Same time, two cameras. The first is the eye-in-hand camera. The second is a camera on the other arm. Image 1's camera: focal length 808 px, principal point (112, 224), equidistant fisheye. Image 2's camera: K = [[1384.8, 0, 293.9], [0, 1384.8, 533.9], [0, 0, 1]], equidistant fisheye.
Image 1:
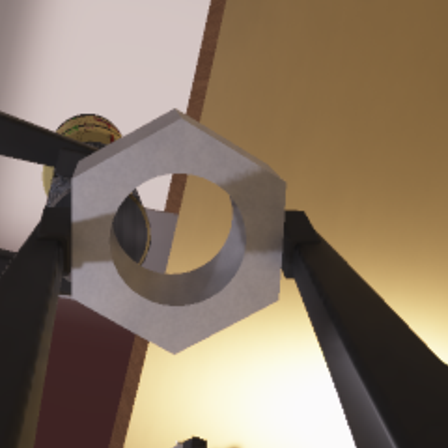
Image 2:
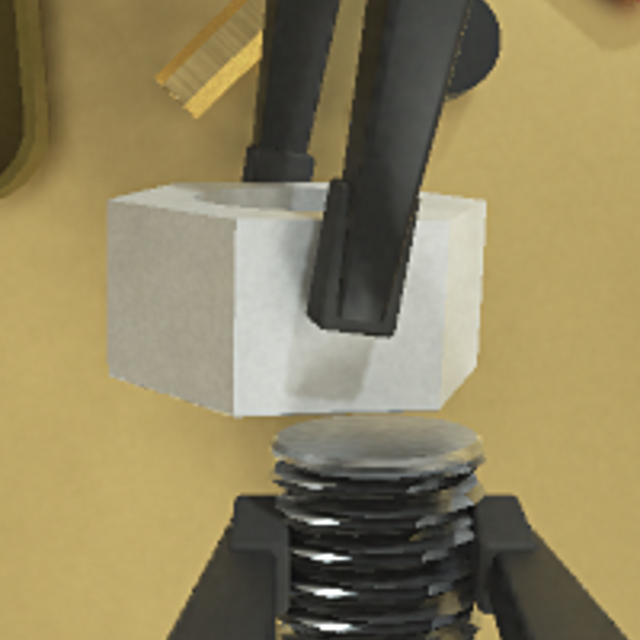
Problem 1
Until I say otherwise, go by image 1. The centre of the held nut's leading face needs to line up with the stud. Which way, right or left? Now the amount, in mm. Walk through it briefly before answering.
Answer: Leading end at (172, 216), stud at (96, 236)
Gap along the axis ≈ 4.6 mm
Pushed straight on, it lands at (169, 211)
Its miss has a component of 73.7 px right
Scale that way ≈ 4.74 px/mm
Offset = 73.7 / 4.74 = 15.5 mm
Answer: 15.5 mm left
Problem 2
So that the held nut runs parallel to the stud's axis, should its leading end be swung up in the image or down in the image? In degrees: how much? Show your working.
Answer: Leading end at (172, 216)
20 mm back along its center line: (178, 240)
If it were straight, that would be at (184, 236)
The difference has a component of 3.7 px down in the image
At about 5.4 px/mm, that's 3.7 / 5.4 = 0.7 mm
Its rear end leans asin(0.7 / 20) = 2° that way, so its leading end points up in the image
Answer: 2° down
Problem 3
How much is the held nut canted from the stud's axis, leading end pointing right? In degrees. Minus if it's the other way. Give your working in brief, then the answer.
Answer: Leading end at (172, 216)
20 mm back along its center line: (178, 240)
If it were straight, that would be at (184, 236)
The difference has a component of 6.8 px left
At about 5.48 px/mm, that's 6.8 / 5.48 = 1.2 mm
Its rear end leans asin(1.2 / 20) = 3° that way, so its leading end points right
Answer: 3
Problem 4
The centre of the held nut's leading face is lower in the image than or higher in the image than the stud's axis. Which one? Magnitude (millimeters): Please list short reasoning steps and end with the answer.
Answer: Leading end at (172, 216), stud at (96, 236)
Gap along the axis ≈ 4.6 mm
Pushed straight on, it lands at (169, 211)
Its miss has a component of 23.6 px up in the image
Scale that way ≈ 4.66 px/mm
Offset = 23.6 / 4.66 = 5.1 mm
Answer: 5.1 mm higher
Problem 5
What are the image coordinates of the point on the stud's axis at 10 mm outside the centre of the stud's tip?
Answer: (97, 246)
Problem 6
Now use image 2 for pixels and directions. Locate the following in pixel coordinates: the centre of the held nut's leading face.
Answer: (297, 371)
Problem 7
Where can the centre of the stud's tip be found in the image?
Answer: (376, 435)
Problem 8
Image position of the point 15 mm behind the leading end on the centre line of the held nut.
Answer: (301, 244)
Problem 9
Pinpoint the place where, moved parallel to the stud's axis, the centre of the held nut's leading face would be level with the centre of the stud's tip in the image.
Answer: (298, 410)
